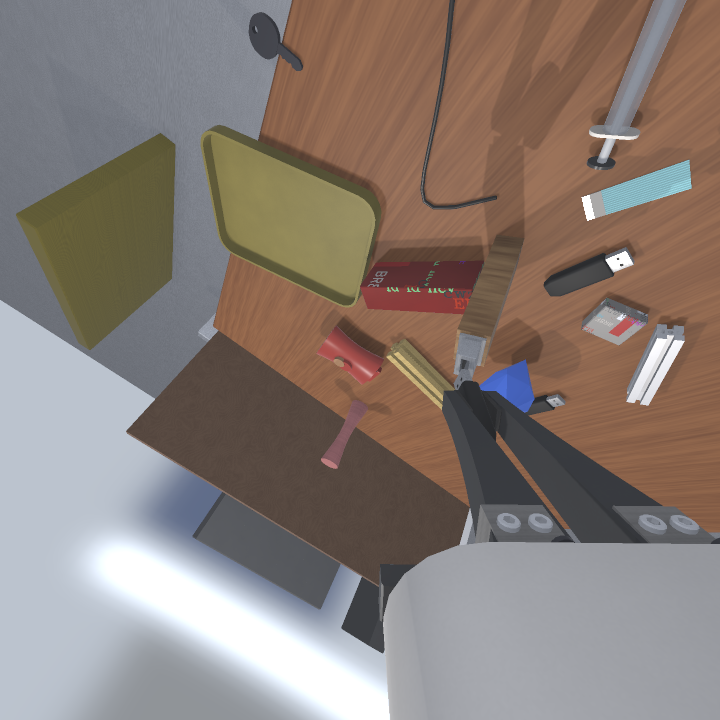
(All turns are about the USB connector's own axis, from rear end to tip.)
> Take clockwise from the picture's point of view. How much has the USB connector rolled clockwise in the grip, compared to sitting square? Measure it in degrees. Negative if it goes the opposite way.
12
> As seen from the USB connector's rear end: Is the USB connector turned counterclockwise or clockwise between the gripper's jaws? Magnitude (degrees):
clockwise, 12°
